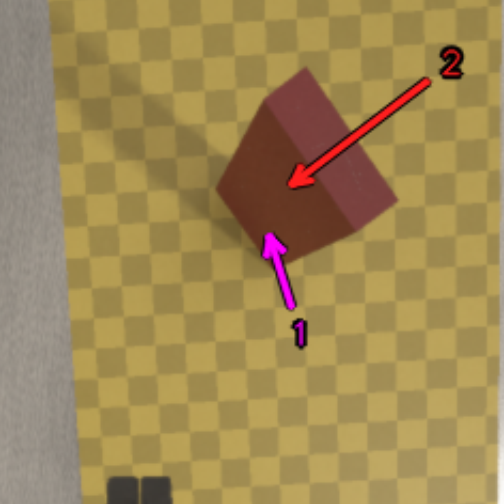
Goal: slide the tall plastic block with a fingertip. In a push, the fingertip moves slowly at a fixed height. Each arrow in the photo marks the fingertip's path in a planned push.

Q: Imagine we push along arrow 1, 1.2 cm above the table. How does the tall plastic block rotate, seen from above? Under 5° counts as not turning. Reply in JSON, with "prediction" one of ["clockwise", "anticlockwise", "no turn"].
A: {"prediction": "no turn"}
